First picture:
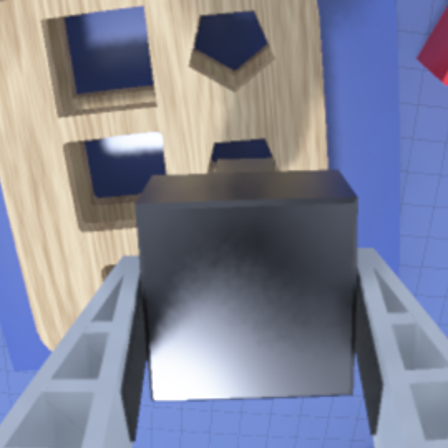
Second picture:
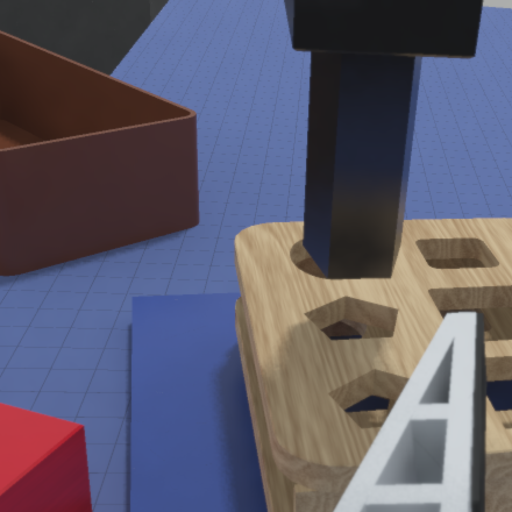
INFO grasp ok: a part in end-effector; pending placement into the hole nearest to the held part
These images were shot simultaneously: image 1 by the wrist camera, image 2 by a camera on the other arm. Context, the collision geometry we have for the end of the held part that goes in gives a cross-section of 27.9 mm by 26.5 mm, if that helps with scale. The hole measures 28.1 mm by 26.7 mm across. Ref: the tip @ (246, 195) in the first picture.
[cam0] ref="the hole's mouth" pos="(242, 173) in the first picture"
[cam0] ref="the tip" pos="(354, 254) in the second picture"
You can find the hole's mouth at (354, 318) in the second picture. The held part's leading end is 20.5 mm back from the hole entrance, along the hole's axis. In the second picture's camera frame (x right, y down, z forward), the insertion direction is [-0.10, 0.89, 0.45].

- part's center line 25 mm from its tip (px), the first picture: (246, 214)
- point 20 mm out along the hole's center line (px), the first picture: (243, 195)
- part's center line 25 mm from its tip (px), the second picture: (360, 175)
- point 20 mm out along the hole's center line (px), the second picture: (357, 255)
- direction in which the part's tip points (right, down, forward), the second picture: [-0.14, 0.79, 0.60]
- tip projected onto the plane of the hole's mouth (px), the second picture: (351, 318)
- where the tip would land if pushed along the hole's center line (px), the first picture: (245, 172)

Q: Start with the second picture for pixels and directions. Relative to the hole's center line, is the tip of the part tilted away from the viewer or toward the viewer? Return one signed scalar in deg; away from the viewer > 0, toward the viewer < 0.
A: +10

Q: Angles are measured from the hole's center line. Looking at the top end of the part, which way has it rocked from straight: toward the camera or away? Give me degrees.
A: Toward the camera, 10°

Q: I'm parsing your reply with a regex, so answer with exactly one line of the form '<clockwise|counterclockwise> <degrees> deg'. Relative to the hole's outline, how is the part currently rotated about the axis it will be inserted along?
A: clockwise 3 deg

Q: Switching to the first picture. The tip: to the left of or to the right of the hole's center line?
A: right
